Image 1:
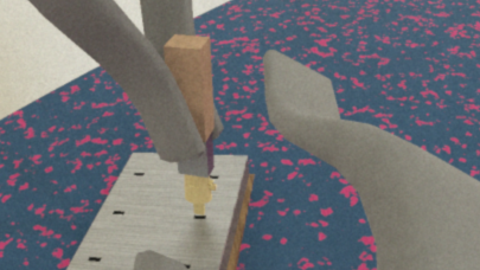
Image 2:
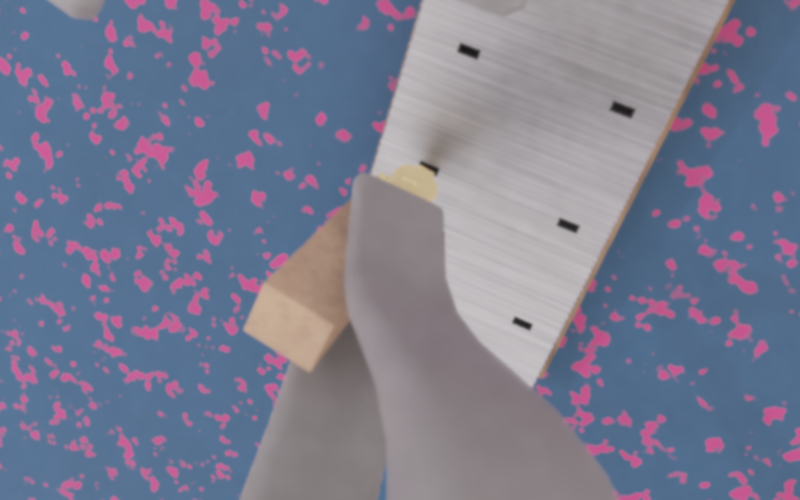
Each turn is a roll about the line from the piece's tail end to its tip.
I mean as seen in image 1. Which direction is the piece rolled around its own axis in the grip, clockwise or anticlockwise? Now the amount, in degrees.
7° anticlockwise
